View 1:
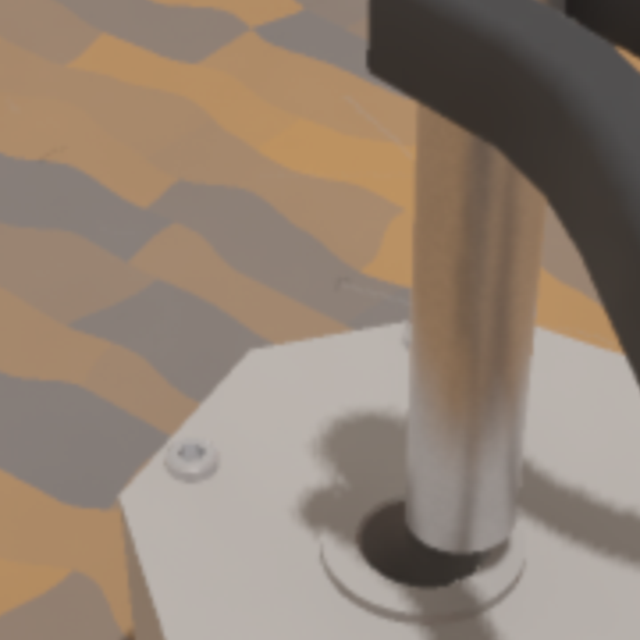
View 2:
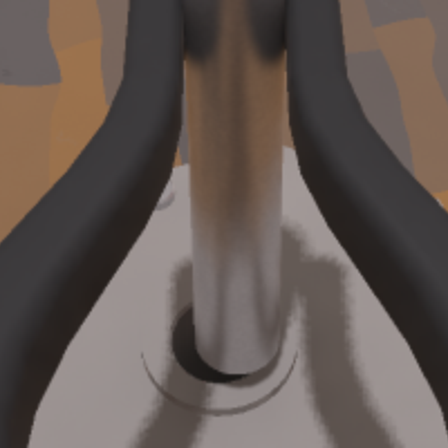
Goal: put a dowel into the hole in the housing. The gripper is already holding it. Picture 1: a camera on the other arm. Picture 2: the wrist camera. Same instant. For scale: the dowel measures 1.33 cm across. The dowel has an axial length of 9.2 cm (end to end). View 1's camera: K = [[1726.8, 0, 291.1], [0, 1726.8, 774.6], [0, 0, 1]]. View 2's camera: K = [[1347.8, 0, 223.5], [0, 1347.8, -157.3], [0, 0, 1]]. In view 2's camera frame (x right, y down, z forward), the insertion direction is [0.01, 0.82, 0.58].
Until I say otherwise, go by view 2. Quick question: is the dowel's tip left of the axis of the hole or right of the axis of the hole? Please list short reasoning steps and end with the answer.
Tip at x=237, y=343, hole at x=219, y=337
Gap along the axis ≈ 3.0 mm
Pushed straight in, it lands at x=237, y=354
Its miss has a component of 17.7 px right
Scale that way ≈ 6.27 px/mm
Offset = 17.7 / 6.27 = 2.8 mm
=> Right
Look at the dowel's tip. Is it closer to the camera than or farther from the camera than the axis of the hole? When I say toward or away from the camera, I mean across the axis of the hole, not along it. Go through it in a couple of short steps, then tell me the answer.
View 2: tip at x=237, y=343, hole at x=219, y=337
View 1: tip at x=460, y=523, hole at x=423, y=539
Let g be the gap along the axis, d the offset away from view 2's camera, and s the offset to the right in view 2
s ≈ 2.8 mm
In view 2 it looks -0.9 mm out along the axis: 0.57 g + 0.82 d - 0.01 s = -0.9
In view 1 it looks 4.2 mm across the axis (right is positive): -0.74 d + 0.67 s = 4.2
Solving: g = 3.0 mm, d = -3.1 mm
=> Closer
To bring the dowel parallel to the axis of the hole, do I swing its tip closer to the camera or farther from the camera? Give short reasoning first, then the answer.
If it were straight, the dowel would be seen about 35° from end-on
It's seen about 37° from end-on
Its top leans 37 - 35 = 2° farther from the camera, so its tip points closer to the camera
=> Farther
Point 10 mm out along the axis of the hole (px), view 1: x=428, y=477
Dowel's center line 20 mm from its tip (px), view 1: x=468, y=387
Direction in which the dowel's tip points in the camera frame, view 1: [0.03, 0.64, 0.76]
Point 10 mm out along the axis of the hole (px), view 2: x=218, y=299
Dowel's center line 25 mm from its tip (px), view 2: x=236, y=234
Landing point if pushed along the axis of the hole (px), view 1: x=458, y=542
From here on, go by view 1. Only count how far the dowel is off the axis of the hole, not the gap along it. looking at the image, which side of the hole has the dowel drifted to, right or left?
right
